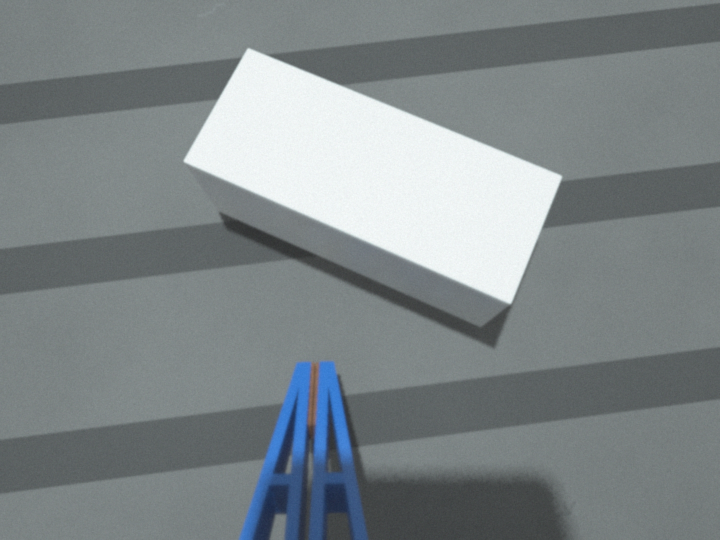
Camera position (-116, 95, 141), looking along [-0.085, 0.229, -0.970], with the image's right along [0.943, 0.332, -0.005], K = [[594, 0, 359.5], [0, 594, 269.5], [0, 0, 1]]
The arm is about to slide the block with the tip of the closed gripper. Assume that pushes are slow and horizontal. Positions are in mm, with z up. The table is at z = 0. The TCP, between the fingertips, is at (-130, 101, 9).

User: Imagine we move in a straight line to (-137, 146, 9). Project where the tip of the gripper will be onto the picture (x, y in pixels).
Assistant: (350, 179)

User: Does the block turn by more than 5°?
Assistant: Yes

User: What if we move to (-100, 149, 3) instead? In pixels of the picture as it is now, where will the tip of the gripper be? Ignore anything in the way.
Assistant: (500, 224)

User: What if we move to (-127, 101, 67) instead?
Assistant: (301, 339)

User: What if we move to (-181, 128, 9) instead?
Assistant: (153, 190)

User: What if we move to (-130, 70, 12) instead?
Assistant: (261, 514)

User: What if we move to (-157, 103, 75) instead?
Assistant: (54, 227)
